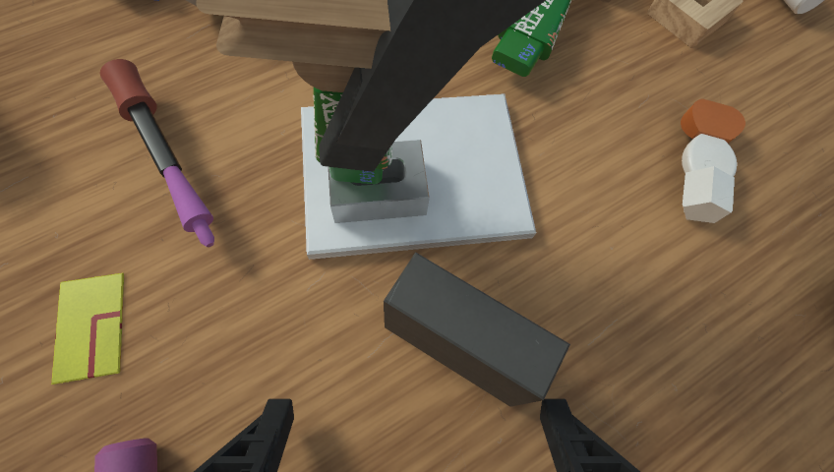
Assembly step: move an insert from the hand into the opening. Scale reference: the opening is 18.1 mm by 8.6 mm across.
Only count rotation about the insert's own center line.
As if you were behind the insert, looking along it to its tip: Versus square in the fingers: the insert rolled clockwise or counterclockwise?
clockwise
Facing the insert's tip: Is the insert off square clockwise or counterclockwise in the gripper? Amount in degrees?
counterclockwise, 11°
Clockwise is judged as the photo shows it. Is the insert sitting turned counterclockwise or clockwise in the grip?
clockwise
